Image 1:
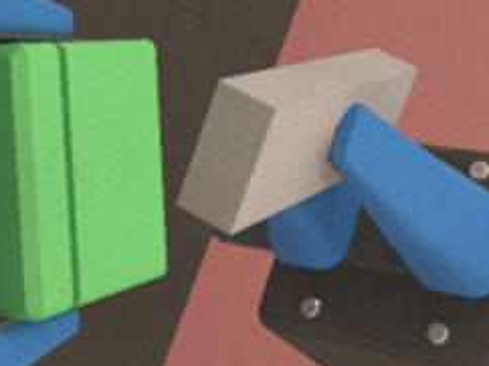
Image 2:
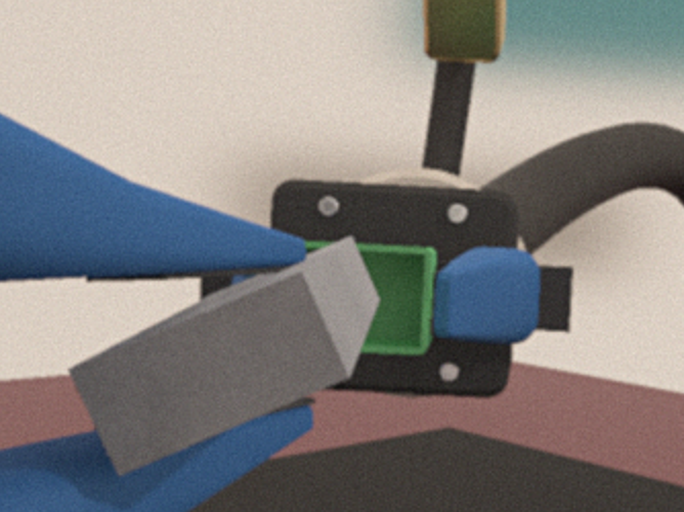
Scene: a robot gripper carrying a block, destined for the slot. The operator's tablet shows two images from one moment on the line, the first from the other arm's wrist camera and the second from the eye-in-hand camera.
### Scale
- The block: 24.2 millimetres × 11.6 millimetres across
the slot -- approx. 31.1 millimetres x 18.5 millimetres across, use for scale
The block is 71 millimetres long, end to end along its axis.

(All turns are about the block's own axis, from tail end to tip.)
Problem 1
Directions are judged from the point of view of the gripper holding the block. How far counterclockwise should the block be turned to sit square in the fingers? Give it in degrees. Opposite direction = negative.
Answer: -20.7
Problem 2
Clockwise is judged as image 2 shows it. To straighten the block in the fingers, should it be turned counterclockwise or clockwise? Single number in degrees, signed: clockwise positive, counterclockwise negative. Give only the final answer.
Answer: 20.7
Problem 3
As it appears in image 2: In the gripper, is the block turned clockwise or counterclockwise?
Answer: Counterclockwise
